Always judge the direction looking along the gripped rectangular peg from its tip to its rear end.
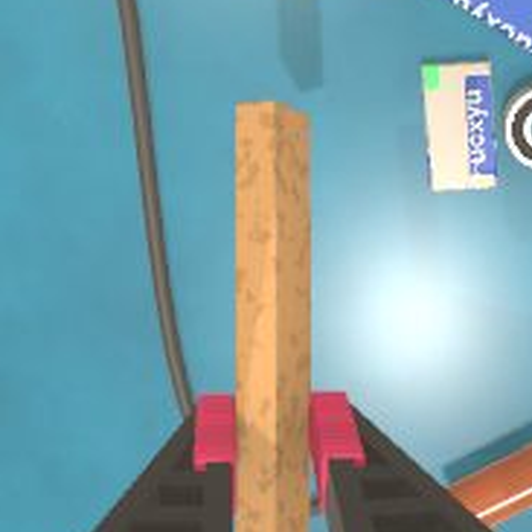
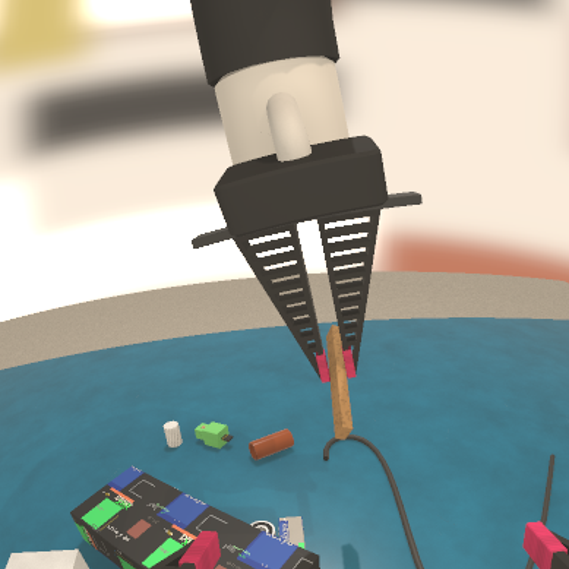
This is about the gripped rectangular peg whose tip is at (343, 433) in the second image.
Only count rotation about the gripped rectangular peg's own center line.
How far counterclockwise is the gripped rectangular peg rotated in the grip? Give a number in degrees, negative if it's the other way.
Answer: -31

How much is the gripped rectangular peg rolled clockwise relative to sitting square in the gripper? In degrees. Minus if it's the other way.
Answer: 31

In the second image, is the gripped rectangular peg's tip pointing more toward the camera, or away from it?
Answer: Toward
